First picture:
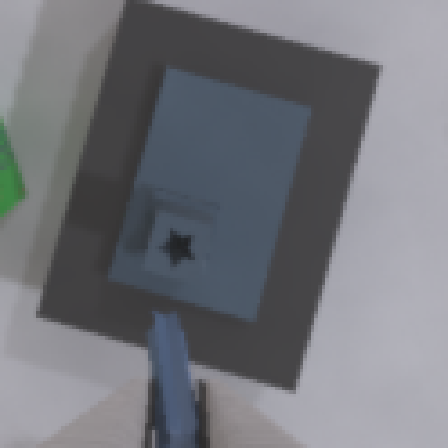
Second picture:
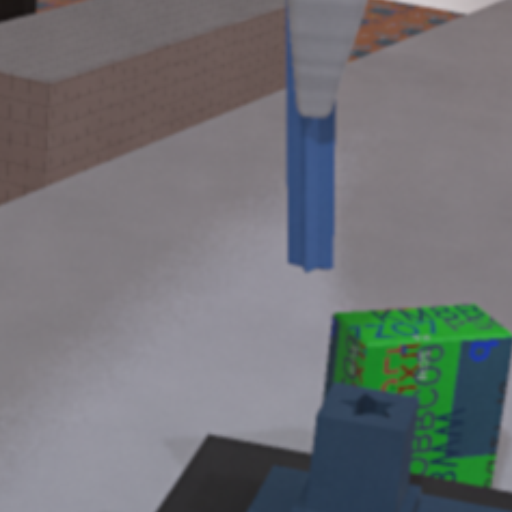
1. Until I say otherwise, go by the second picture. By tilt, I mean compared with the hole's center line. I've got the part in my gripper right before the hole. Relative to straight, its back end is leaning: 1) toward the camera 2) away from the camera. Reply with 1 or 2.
1

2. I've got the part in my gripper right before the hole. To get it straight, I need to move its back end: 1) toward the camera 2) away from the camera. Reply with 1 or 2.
2

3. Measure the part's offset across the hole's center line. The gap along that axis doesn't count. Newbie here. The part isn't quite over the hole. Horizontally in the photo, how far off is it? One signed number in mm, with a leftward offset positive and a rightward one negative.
+11 mm

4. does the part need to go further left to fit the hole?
no

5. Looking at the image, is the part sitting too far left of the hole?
Yes

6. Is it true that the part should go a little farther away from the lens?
No

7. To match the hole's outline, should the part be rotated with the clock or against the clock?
with

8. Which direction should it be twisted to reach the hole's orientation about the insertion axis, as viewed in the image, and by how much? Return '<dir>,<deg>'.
clockwise,15

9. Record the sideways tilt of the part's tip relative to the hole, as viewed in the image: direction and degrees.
Right, 5°

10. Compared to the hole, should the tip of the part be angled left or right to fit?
Left.
